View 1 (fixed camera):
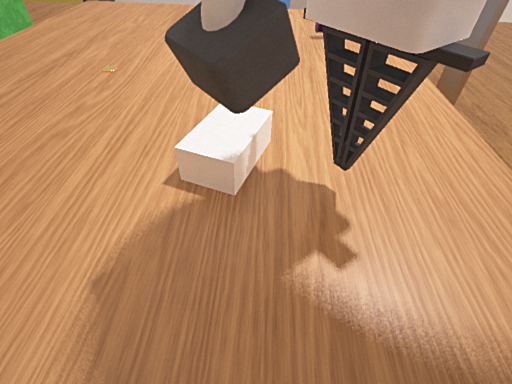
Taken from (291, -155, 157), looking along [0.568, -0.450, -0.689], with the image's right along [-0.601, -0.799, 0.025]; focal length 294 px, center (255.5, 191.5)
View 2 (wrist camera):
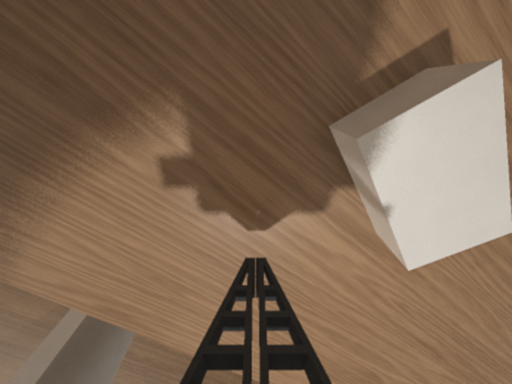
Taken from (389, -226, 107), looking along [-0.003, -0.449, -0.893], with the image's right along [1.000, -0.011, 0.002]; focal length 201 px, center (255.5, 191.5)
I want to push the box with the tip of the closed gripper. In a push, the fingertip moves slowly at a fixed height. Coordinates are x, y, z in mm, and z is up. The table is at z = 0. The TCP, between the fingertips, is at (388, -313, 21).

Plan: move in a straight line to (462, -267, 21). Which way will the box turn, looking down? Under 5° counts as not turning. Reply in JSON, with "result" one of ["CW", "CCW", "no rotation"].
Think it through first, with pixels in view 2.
The push goes from (255, 260) to (411, 186).
In view 2, it goes mostly right.
The center of mass is at (416, 176). Projected to the push's height, it's at (425, 181).
The push's line passes through the center of mass.
Pushing right, through the center of mass, slides it with almost no turn.
Answer: {"result": "no rotation"}
